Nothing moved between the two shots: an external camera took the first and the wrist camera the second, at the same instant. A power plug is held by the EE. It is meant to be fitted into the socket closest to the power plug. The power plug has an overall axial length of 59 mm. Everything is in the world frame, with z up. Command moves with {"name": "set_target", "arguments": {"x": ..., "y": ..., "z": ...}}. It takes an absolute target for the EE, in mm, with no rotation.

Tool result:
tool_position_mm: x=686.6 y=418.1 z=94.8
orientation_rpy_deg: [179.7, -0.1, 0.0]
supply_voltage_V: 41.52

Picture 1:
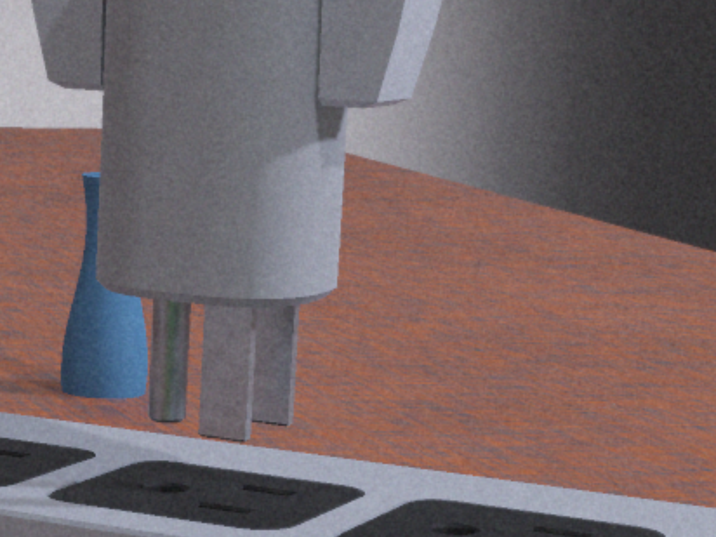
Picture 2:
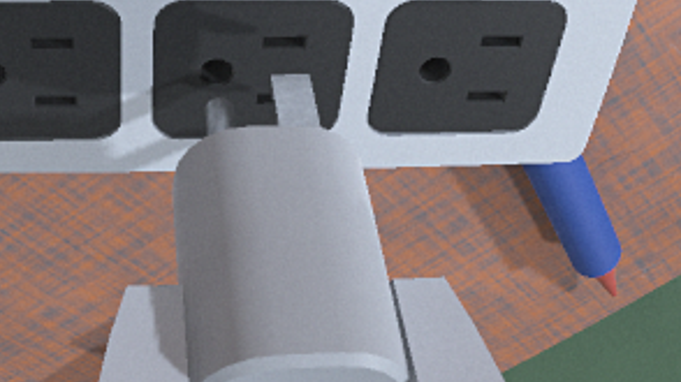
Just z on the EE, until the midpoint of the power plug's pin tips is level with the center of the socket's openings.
{"name": "set_target", "arguments": {"x": 686.6, "y": 418.1, "z": 86.2}}
